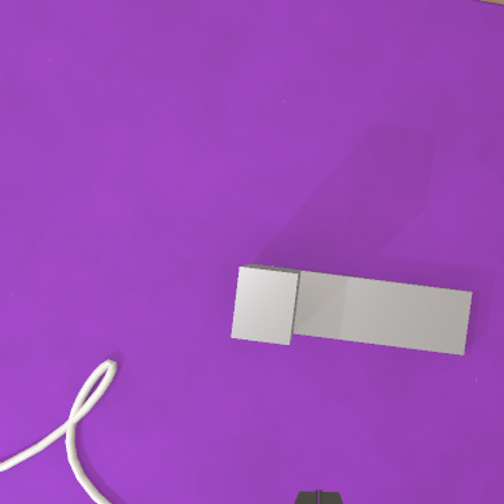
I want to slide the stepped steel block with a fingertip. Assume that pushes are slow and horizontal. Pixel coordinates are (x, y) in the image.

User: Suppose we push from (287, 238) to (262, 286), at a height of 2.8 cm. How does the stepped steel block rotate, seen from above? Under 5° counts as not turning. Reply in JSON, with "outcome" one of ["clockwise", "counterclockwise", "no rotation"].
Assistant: {"outcome": "counterclockwise"}
